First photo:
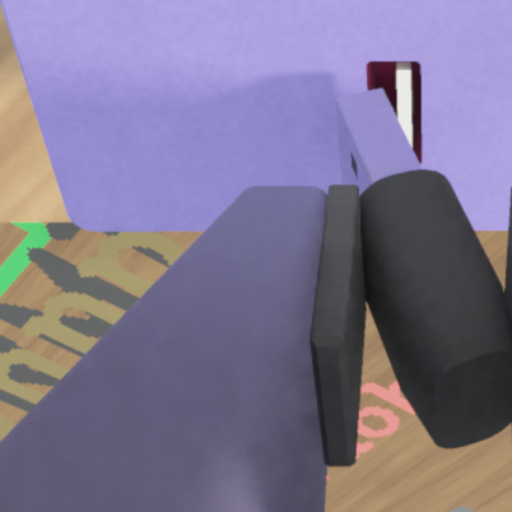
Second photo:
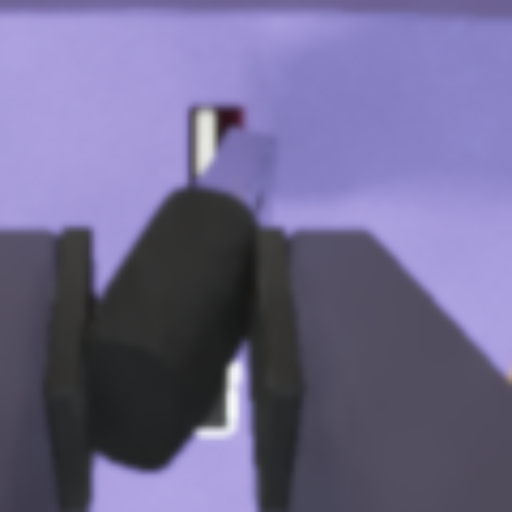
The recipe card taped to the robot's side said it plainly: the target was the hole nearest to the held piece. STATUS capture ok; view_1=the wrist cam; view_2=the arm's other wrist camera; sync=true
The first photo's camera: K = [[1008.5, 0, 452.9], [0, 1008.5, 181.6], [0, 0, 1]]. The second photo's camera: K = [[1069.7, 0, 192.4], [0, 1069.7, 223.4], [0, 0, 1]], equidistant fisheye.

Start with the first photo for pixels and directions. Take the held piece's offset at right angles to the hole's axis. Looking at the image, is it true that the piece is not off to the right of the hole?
Yes
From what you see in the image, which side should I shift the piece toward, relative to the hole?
The right
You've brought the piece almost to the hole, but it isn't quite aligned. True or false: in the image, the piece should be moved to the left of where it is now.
False
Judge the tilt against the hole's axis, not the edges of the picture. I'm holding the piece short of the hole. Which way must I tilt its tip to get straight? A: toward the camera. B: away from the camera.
B
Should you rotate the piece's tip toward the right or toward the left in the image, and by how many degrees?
Toward the right, 20°
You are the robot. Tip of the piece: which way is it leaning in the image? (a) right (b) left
b
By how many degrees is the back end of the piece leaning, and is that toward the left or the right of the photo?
20°, toward the right.
